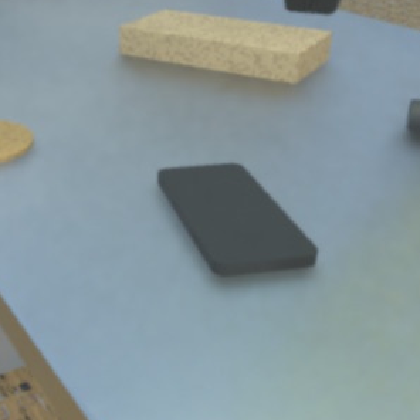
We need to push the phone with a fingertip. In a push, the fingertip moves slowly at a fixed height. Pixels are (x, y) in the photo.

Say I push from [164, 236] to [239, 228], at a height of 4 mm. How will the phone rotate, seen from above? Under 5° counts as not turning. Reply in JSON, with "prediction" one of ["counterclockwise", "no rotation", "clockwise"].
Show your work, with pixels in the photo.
In the photo, it goes mostly right.
The center of mass is at [229, 212].
The push's line passes below the center of mass.
Pushing right, below the center of mass, turns it counterclockwise.
Answer: {"prediction": "counterclockwise"}
